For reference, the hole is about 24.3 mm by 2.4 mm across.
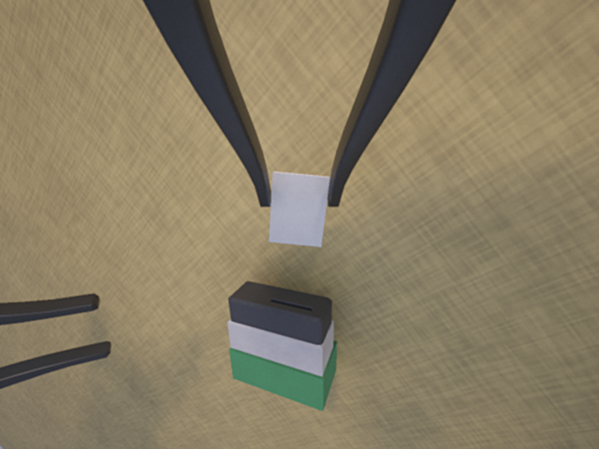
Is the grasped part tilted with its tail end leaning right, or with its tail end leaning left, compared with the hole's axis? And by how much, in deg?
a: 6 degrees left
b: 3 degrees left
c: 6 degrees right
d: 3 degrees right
c
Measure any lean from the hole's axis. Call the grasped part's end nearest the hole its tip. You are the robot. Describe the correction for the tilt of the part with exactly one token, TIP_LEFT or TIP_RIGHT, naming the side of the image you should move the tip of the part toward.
TIP_RIGHT
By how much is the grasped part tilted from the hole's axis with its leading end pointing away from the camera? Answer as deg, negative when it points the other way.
0
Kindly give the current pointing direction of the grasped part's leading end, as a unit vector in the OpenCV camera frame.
[-0.09, 0.94, 0.33]
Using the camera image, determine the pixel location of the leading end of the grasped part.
x=295, y=243
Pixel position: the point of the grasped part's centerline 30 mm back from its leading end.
x=300, y=179
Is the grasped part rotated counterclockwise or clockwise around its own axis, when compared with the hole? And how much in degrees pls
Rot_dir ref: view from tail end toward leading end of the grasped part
counterclockwise, 20 degrees
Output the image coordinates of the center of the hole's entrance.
x=291, y=304
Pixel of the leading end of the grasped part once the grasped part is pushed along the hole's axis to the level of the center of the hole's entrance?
x=297, y=318
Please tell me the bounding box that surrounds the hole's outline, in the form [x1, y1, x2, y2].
[270, 298, 312, 310]
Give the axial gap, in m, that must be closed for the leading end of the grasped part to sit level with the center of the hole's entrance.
0.0416 m
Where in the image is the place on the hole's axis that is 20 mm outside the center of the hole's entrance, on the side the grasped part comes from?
x=289, y=272
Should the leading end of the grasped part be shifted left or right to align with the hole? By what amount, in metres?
left, 0.0032 m
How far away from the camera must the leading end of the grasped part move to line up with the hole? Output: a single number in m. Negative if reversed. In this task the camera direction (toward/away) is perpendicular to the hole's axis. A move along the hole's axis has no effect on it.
+0.0117
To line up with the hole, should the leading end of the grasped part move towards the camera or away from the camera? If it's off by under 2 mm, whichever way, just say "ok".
away
